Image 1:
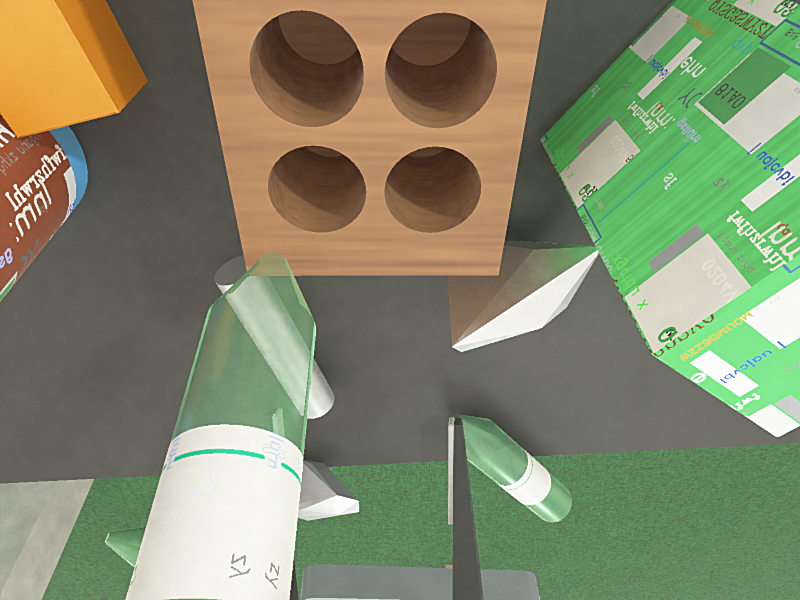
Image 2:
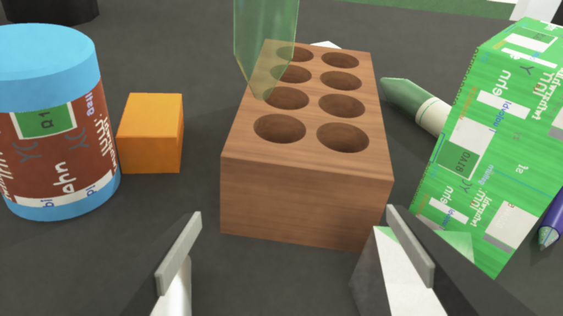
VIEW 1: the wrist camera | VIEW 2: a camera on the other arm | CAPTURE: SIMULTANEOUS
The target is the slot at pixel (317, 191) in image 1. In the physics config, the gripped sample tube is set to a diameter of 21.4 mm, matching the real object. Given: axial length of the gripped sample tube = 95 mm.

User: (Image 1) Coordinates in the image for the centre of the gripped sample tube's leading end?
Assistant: (274, 260)
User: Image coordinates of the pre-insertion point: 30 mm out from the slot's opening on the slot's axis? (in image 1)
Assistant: (304, 267)
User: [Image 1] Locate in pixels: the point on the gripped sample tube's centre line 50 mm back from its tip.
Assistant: (234, 472)
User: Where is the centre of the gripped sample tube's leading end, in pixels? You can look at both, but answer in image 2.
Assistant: (261, 96)
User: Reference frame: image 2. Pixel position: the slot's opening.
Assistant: (279, 128)
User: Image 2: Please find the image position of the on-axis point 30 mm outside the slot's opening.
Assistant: (287, 64)
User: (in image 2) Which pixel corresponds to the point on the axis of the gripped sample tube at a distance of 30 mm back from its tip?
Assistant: (265, 25)
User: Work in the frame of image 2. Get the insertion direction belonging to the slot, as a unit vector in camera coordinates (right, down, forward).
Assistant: [-0.10, 0.79, 0.61]
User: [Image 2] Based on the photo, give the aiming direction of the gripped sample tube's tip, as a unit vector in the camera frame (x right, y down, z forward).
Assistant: [-0.08, 0.71, 0.70]
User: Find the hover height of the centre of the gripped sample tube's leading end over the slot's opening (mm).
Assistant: 18.2 mm
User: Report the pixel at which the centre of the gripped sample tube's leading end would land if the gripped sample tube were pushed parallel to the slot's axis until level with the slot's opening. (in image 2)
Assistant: (258, 134)
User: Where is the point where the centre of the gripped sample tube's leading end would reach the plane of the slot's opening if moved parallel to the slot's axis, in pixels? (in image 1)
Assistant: (285, 217)
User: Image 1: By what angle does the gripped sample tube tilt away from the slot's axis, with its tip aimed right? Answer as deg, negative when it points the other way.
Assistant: -2
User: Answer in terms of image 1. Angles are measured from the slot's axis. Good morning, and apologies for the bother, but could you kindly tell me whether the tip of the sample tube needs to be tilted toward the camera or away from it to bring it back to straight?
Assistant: Away
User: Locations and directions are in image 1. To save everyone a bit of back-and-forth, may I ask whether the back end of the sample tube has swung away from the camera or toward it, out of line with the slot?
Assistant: Away
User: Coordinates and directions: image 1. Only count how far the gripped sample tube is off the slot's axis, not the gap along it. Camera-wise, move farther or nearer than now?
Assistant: Nearer
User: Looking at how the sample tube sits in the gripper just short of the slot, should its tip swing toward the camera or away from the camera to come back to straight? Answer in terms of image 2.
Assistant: Its tip should swing 6° toward the camera.
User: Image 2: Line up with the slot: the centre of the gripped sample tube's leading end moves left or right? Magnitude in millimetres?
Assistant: right, 9.1 mm
